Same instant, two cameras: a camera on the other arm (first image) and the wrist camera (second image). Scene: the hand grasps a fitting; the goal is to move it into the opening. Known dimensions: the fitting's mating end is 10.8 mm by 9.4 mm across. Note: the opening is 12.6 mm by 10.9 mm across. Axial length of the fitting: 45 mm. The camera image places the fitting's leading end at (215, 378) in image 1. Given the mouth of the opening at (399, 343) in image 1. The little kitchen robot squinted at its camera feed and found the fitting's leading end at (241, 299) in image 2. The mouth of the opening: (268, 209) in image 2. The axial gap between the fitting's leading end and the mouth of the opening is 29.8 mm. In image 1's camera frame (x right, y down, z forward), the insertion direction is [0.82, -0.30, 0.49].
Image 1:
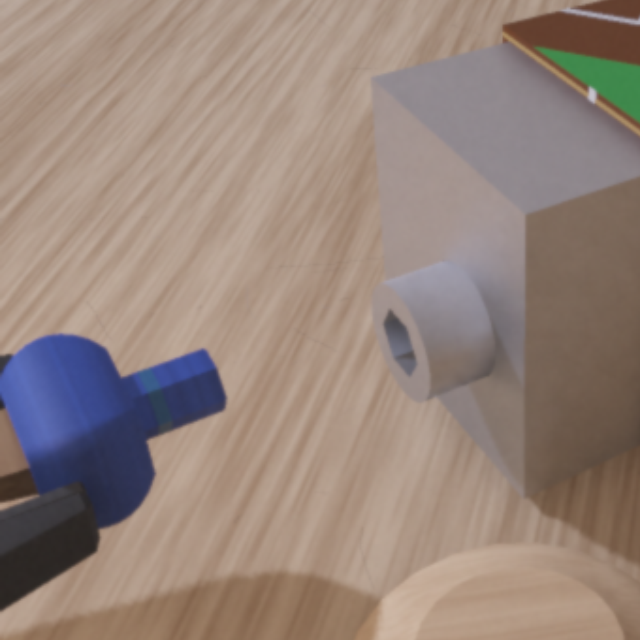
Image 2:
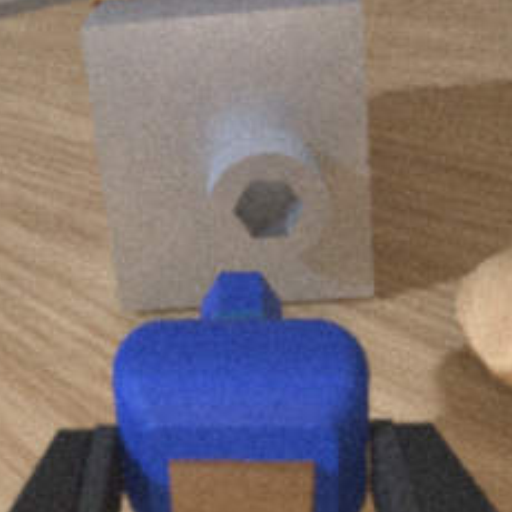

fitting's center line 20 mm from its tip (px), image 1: (87, 426)
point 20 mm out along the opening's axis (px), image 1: (288, 385)
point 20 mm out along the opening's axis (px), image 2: (276, 270)
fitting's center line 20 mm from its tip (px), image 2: (241, 410)
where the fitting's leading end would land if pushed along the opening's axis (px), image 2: (237, 201)
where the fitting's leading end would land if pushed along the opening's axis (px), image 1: (384, 317)
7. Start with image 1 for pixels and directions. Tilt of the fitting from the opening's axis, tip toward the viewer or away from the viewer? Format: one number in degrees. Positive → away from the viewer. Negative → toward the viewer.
-2.4
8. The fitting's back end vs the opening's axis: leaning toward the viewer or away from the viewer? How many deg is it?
2.4 degrees away
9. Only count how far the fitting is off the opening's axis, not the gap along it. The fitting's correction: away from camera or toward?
Toward the camera.
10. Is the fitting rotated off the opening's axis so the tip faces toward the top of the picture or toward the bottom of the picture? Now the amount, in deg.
0.5 degrees up
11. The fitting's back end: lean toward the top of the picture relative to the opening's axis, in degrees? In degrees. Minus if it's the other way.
-0.5
